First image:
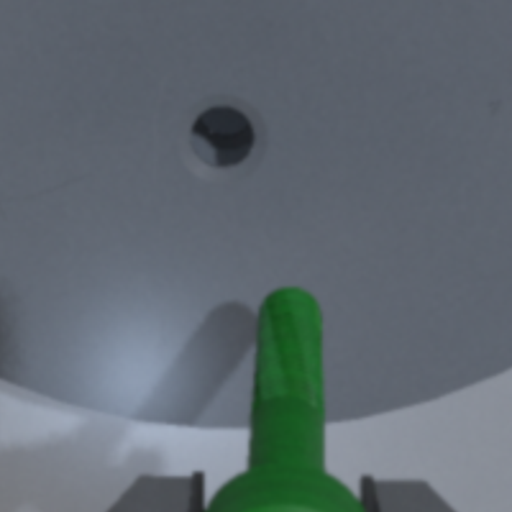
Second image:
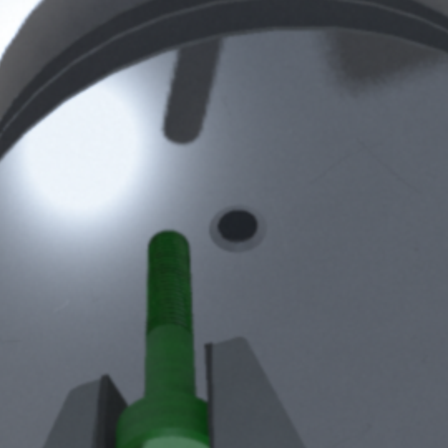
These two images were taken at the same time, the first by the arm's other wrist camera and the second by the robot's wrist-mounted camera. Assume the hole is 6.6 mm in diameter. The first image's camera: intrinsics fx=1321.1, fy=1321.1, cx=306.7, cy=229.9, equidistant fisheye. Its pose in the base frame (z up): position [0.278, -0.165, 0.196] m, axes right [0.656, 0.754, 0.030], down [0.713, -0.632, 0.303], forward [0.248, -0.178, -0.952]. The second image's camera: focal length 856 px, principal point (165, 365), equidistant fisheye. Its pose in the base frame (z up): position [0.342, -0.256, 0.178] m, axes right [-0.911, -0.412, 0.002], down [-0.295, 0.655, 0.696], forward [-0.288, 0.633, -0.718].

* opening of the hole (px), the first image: (222, 139)
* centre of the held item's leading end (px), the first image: (290, 314)
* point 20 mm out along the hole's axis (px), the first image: (214, 193)
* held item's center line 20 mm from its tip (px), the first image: (287, 419)
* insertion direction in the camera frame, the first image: [-0.03, -0.30, 0.95]
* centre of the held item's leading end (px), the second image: (168, 246)
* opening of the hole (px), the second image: (238, 229)
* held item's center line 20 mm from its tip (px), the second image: (169, 336)
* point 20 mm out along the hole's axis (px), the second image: (247, 310)
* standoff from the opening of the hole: 1.67 cm
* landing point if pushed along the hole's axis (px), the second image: (168, 182)
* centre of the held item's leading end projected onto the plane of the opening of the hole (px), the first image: (287, 256)
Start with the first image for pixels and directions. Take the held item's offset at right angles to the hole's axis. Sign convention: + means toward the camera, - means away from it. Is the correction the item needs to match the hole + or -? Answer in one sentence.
The correction is +.
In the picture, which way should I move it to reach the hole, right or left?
left
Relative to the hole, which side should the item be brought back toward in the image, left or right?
Left
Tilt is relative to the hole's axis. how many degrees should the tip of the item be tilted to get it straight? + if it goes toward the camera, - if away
-3°
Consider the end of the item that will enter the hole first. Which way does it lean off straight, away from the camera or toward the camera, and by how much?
Toward the camera, 3°
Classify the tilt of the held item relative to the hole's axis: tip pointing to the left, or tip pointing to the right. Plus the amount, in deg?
1° right
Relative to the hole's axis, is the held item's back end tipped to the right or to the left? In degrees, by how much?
1° left
